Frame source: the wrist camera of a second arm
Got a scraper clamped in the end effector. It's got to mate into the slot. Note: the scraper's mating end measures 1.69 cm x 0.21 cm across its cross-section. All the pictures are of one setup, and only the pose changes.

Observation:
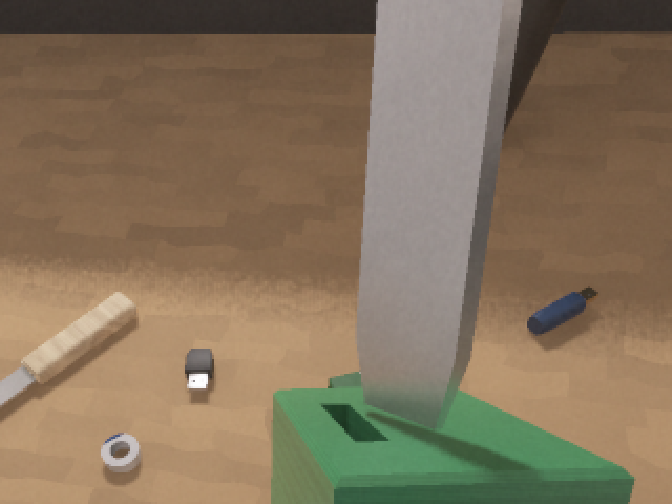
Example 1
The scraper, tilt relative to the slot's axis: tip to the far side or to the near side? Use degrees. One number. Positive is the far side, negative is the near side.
3
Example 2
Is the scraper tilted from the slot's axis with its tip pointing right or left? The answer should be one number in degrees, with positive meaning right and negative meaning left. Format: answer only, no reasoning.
0
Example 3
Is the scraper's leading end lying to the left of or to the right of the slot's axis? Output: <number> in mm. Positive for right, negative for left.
5.8
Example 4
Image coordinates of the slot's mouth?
[351, 420]
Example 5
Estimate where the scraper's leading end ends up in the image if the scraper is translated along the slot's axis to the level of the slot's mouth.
[400, 421]
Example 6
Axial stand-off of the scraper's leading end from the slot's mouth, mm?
0.8 mm

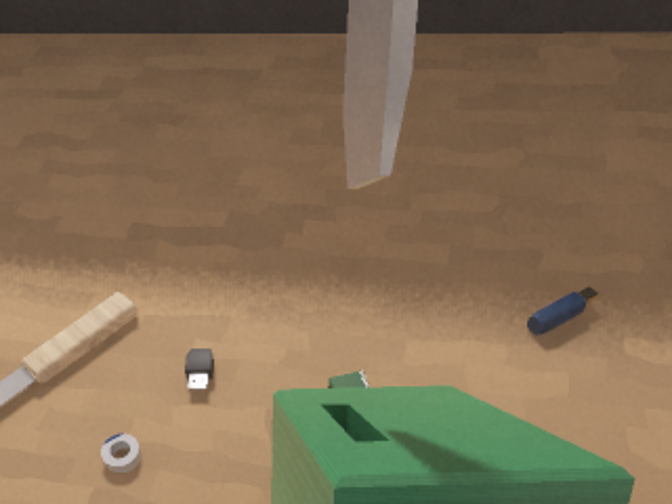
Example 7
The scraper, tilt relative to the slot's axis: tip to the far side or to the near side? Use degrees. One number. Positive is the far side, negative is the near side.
0
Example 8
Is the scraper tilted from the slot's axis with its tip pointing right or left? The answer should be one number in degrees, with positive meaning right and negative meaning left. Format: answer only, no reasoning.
0
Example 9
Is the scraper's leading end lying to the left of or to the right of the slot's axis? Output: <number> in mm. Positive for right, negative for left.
0.0
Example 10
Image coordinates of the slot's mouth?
[351, 420]
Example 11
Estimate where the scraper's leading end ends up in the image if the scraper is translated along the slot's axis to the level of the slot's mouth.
[351, 420]
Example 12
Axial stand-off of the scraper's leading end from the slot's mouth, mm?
25.6 mm

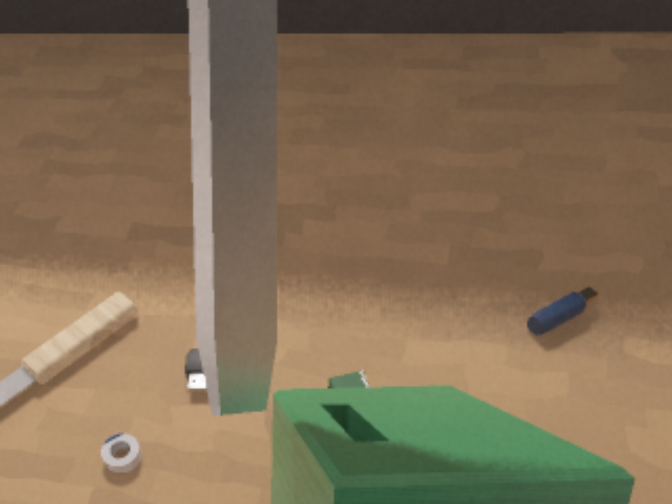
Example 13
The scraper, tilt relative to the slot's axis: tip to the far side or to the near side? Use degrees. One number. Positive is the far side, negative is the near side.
-11
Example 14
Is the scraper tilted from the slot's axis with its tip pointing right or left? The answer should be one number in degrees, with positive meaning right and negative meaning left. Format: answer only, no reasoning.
2
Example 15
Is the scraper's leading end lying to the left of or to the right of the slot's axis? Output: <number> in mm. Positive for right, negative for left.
-13.1
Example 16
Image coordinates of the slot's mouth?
[351, 420]
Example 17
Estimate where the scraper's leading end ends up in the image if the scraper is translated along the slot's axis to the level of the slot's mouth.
[241, 425]
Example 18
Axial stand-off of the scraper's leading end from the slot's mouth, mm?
1.5 mm

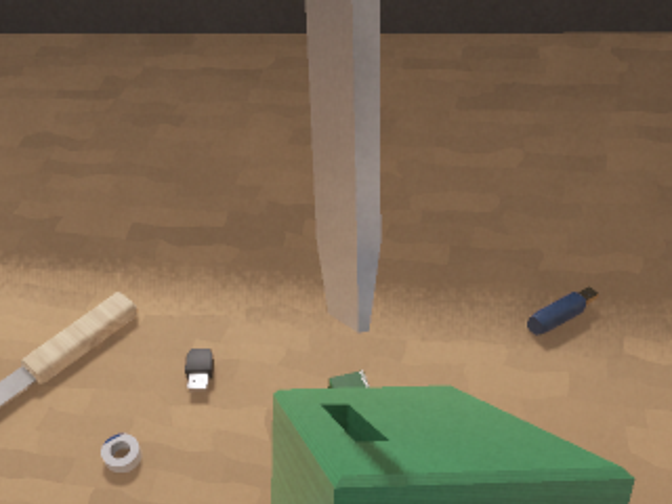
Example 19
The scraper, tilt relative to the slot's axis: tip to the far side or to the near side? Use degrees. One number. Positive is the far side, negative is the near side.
5
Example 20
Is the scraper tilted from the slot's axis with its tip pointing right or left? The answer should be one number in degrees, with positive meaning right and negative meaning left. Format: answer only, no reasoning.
5
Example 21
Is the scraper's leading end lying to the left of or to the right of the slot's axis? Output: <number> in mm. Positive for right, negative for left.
-1.2
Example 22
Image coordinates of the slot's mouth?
[351, 420]
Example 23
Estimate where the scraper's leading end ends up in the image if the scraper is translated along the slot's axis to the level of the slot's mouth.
[340, 431]
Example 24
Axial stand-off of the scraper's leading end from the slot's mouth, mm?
12.0 mm

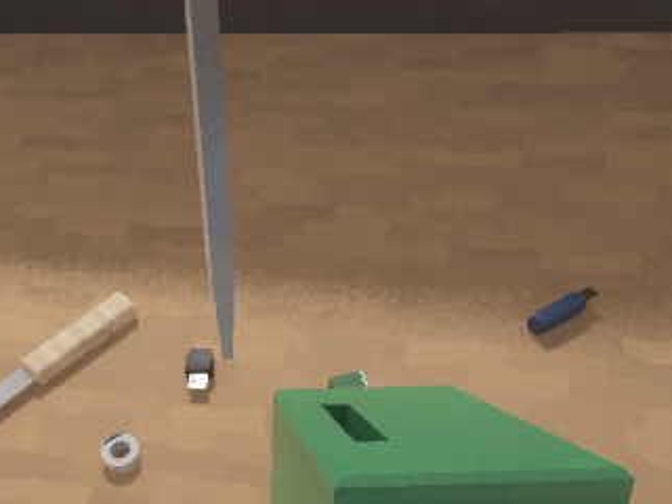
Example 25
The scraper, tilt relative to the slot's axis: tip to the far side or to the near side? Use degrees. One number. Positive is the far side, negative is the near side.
12
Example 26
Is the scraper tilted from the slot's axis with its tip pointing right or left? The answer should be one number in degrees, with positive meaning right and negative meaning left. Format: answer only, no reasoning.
2
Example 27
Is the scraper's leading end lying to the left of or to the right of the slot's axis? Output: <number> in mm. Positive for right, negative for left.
-15.2
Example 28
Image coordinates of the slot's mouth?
[351, 420]
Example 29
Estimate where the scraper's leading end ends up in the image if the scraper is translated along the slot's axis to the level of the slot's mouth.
[224, 423]
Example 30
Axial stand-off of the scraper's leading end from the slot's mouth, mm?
9.7 mm

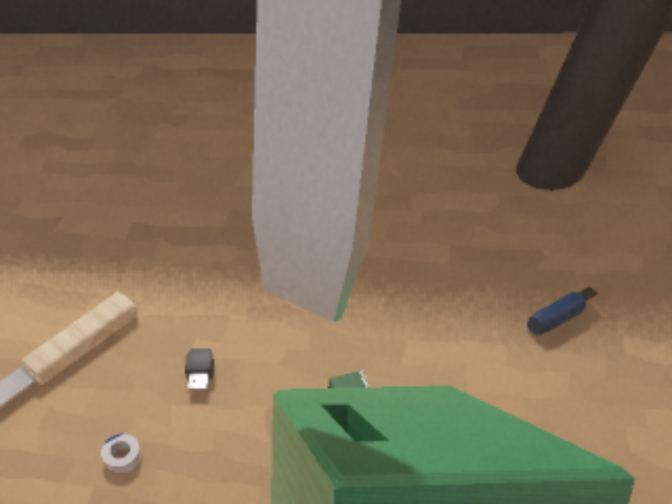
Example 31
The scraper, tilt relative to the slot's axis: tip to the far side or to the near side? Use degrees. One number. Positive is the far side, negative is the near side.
14
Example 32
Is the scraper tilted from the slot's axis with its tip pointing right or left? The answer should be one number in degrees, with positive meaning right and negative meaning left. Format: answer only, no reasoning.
-3
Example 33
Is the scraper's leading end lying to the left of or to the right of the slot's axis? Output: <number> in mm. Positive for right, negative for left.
-6.6
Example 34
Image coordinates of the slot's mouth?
[351, 420]
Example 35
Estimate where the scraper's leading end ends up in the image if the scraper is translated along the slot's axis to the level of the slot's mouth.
[296, 419]
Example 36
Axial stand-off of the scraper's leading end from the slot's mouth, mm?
13.4 mm
